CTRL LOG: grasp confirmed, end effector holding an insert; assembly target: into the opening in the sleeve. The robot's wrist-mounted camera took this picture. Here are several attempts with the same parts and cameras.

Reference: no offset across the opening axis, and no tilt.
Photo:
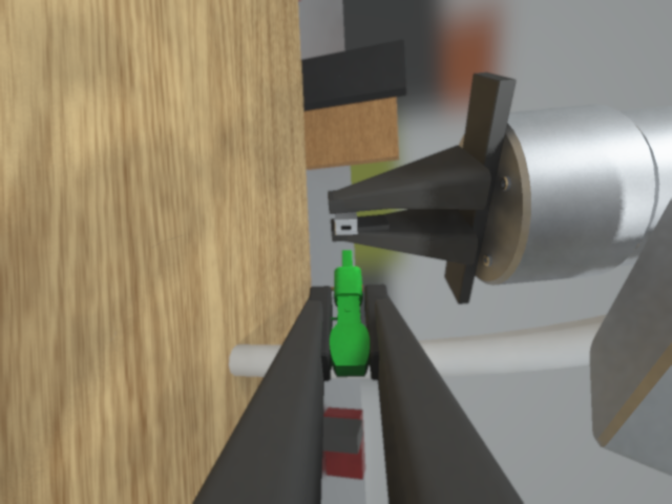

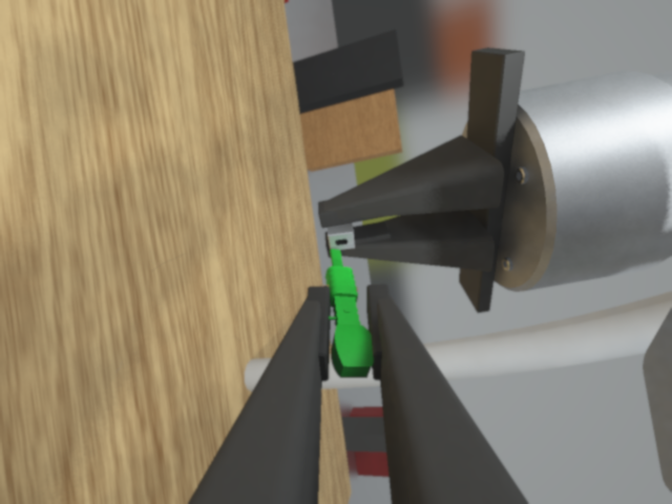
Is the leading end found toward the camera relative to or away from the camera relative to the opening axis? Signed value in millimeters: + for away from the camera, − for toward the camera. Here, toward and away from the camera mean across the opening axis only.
3.2

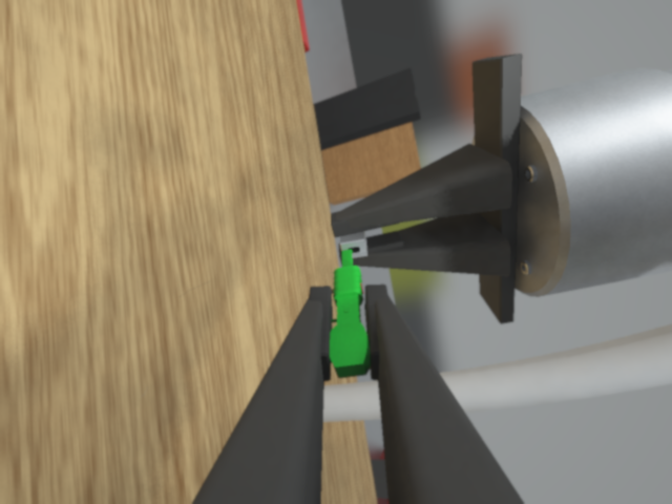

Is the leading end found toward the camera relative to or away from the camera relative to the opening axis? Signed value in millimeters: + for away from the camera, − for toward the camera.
0.4

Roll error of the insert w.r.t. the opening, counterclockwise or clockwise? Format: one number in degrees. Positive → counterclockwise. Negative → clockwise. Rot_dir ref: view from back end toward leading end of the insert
0.9
